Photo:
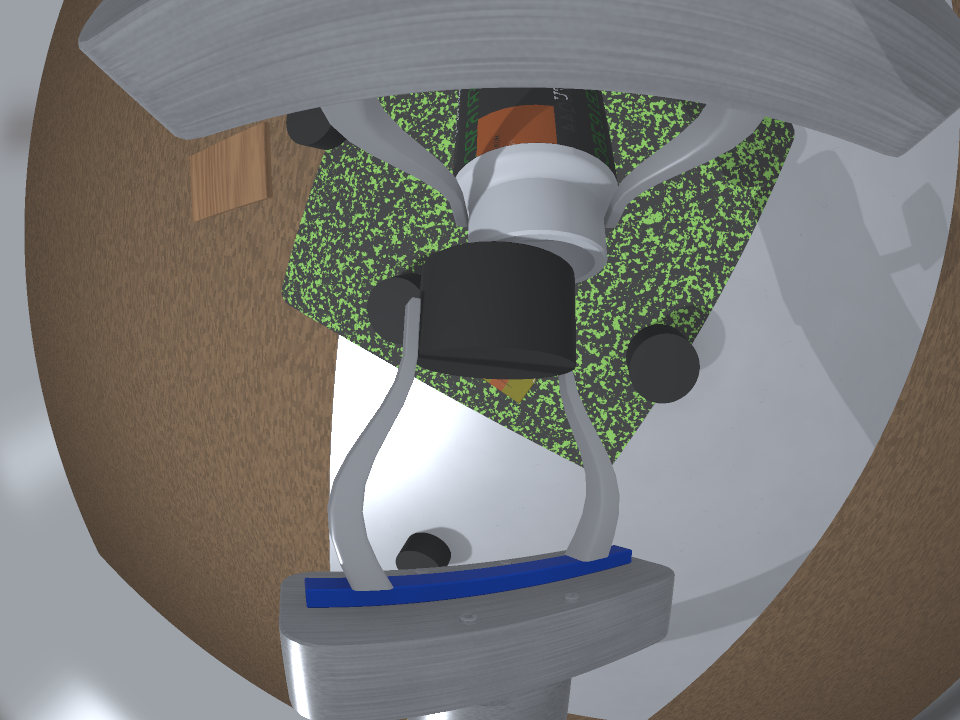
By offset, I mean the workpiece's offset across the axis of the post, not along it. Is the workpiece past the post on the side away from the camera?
Yes
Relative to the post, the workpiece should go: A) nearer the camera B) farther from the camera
A
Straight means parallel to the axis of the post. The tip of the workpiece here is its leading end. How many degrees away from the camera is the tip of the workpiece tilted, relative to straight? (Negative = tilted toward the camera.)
1.6°
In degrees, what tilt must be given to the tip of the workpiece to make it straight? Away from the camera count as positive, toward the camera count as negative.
-1.6°
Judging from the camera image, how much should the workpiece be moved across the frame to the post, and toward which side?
13.5 mm toward the right
